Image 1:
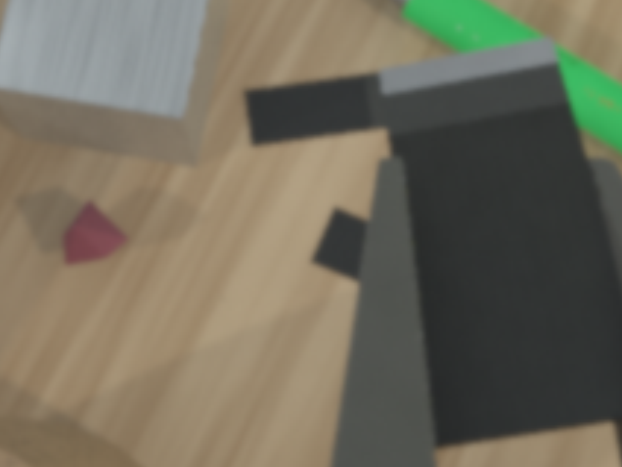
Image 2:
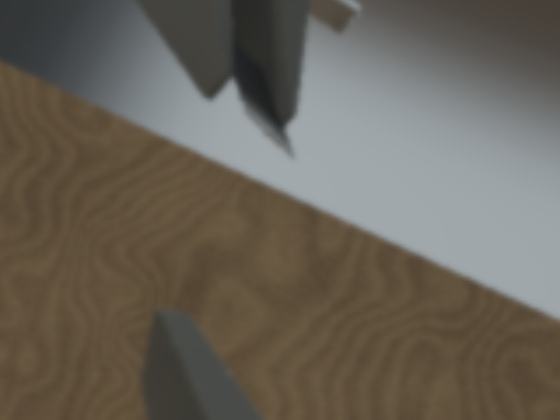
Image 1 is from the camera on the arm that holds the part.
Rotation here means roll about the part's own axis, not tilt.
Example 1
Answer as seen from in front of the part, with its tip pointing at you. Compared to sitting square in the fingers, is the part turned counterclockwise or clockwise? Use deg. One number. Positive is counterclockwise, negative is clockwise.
-12.3
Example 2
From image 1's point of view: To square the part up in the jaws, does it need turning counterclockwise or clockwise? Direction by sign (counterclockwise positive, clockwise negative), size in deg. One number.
-12.3
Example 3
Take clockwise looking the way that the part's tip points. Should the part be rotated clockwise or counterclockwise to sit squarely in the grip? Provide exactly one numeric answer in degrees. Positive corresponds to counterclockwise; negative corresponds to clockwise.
-12.3
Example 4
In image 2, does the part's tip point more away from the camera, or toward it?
toward
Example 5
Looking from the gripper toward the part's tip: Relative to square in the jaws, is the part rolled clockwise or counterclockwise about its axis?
counterclockwise
